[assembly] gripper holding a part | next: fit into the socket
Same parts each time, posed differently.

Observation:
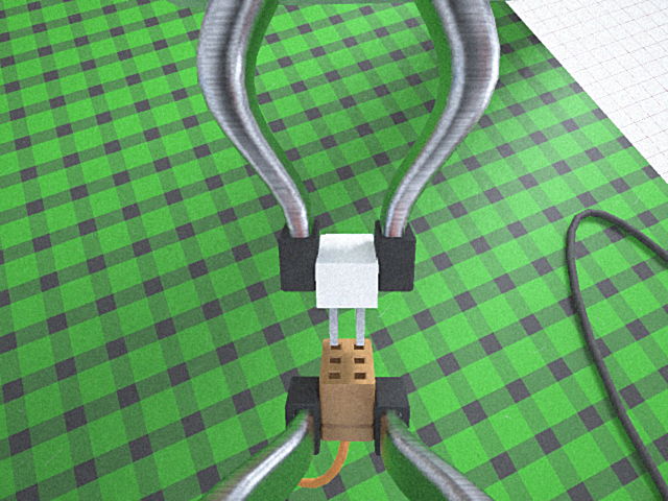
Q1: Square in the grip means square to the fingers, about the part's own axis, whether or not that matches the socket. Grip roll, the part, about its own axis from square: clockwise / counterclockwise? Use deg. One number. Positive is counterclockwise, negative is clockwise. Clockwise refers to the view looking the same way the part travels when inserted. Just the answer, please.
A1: 0

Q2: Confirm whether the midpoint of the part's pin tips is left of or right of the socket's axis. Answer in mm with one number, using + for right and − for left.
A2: 0

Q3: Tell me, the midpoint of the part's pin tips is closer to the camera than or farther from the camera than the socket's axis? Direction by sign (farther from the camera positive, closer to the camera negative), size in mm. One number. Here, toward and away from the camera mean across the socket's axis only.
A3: 0

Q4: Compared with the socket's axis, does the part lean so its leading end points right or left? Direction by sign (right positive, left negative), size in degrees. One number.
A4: 0
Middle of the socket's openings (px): [347, 359]
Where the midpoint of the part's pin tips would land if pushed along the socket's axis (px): [347, 359]

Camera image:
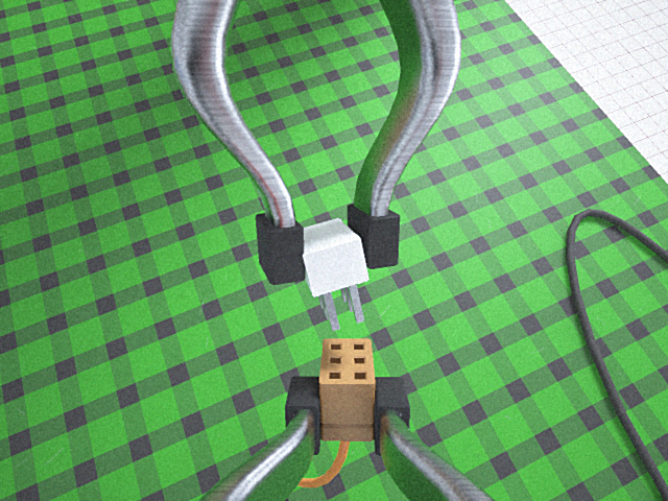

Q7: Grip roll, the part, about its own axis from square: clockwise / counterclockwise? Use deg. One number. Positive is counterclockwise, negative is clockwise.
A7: -7

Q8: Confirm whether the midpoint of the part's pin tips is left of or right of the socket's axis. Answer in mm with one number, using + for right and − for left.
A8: -2

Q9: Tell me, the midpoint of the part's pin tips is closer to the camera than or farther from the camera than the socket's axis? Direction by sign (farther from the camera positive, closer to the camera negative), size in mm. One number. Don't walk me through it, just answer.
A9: 5

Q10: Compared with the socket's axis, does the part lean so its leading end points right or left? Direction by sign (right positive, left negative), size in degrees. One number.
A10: 12
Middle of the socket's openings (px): [347, 359]
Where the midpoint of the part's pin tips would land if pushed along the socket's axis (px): [341, 351]

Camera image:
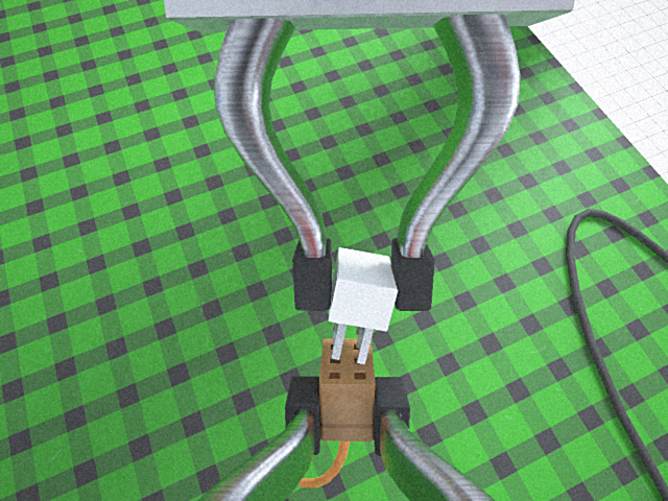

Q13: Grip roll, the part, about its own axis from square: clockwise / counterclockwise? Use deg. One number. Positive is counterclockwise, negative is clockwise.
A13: 0

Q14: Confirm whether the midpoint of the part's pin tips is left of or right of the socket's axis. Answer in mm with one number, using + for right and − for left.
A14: 0

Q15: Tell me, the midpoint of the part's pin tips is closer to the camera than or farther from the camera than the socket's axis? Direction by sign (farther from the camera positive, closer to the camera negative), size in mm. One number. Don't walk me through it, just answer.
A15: 0

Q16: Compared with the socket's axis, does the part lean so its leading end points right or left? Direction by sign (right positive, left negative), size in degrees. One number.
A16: -11
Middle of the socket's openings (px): [347, 359]
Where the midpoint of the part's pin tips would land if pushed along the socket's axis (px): [348, 359]

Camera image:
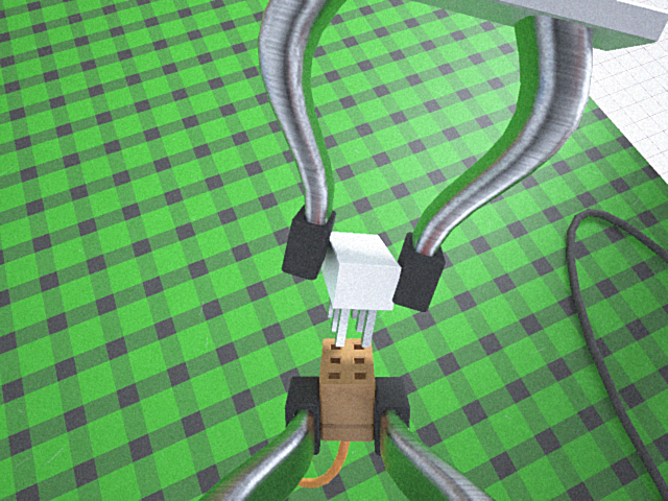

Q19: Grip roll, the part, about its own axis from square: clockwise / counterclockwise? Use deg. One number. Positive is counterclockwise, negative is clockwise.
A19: 17

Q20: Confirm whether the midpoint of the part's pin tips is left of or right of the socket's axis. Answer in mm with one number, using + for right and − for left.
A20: 0

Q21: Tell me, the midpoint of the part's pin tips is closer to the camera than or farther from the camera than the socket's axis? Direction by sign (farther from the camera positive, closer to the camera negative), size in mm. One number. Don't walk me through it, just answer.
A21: -2

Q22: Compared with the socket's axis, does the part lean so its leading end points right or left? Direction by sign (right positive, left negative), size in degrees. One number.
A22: -8
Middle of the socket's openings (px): [347, 359]
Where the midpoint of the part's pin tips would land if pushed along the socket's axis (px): [347, 363]

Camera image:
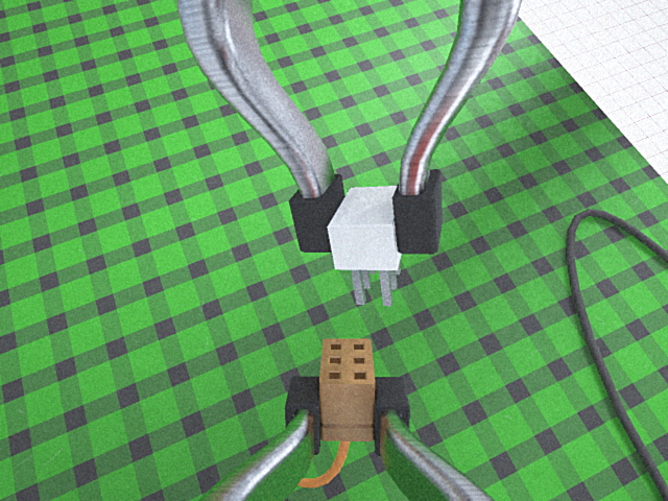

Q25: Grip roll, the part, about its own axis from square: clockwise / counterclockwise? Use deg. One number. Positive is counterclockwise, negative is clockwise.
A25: 1

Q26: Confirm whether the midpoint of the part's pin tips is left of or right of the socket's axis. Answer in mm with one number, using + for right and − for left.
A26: 10

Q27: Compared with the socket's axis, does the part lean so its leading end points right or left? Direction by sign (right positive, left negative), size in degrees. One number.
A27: 8
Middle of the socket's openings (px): [347, 359]
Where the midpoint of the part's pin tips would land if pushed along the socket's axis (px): [377, 359]

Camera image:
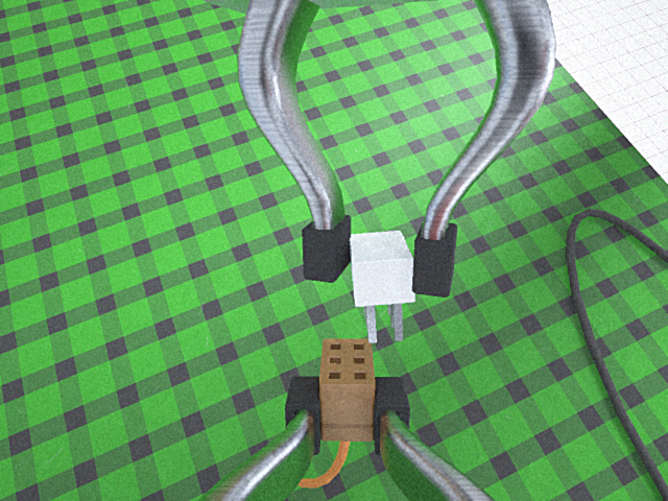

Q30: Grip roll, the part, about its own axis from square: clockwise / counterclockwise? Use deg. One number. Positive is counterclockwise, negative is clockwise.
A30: 19

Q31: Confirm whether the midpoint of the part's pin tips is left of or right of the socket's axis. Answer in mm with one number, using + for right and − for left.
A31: 11

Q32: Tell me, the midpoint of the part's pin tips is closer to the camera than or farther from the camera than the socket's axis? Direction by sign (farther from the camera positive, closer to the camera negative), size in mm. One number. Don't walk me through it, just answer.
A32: 2

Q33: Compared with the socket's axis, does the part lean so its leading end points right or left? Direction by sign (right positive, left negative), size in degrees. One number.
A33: 4
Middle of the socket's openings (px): [347, 359]
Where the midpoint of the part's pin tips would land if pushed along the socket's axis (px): [381, 356]

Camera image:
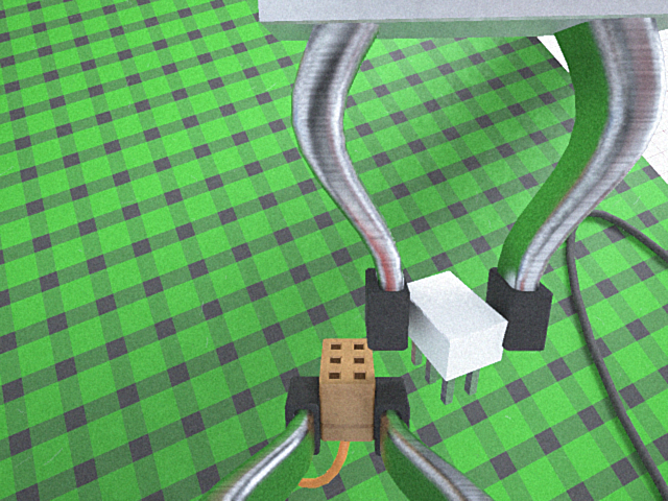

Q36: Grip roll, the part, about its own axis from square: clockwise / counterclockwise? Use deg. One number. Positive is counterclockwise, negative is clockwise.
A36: 23

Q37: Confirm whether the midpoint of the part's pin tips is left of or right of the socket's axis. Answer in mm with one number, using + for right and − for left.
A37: 30

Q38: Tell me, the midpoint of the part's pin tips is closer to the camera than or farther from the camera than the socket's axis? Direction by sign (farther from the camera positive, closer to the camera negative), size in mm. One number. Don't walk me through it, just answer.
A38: -9

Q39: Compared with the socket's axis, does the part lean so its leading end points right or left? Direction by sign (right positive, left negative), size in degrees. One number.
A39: 1
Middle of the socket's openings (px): [347, 359]
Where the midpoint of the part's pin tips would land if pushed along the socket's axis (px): [441, 384]

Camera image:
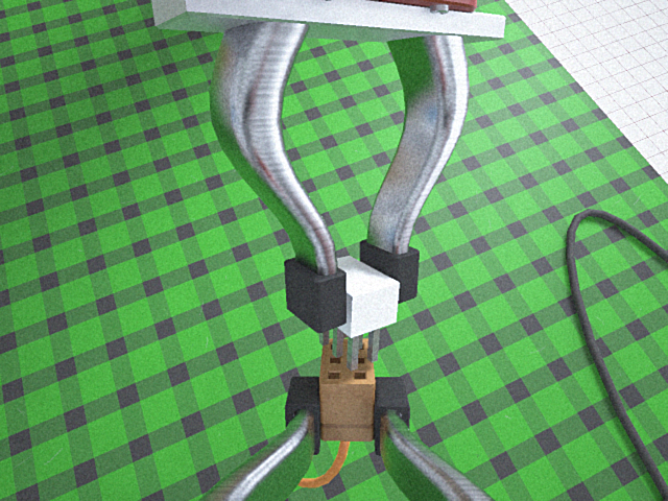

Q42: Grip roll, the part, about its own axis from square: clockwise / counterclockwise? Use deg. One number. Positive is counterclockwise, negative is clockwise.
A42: -1

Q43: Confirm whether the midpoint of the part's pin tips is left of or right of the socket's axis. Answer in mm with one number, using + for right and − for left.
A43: 0

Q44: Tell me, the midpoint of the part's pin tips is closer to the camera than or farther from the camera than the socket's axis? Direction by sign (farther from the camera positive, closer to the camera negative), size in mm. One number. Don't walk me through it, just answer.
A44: 0

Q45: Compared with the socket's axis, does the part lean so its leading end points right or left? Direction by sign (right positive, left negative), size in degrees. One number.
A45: -2
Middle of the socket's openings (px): [347, 359]
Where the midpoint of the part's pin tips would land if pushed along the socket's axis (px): [347, 359]
